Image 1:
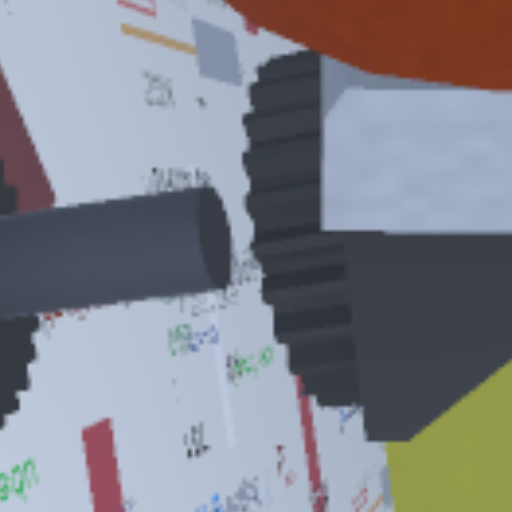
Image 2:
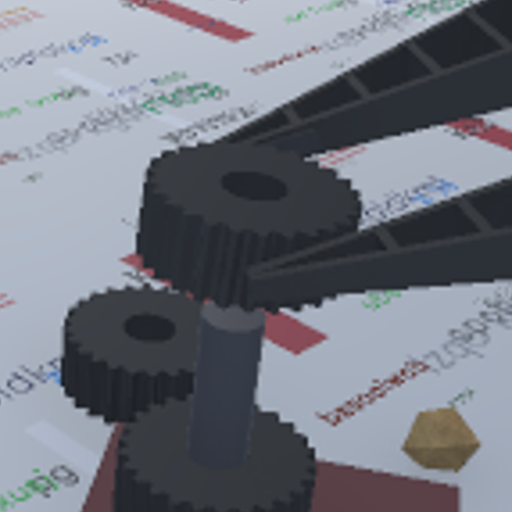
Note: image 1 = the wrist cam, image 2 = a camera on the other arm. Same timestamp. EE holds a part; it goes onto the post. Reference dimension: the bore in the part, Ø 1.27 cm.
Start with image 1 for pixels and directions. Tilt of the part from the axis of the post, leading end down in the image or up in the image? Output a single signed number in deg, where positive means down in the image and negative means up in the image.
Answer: 2
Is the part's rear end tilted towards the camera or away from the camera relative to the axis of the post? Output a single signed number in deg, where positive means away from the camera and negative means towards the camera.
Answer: -3
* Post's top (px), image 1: (216, 237)
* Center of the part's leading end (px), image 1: (306, 233)
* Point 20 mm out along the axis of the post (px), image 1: (381, 214)
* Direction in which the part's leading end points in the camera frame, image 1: [-0.96, 0.15, 0.25]
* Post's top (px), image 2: (233, 314)
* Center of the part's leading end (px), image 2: (240, 259)
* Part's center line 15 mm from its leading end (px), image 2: (253, 188)
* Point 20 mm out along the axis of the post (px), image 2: (244, 223)
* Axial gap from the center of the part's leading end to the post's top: 11 mm
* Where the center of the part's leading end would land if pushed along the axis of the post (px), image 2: (234, 310)
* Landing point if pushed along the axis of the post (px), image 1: (213, 246)
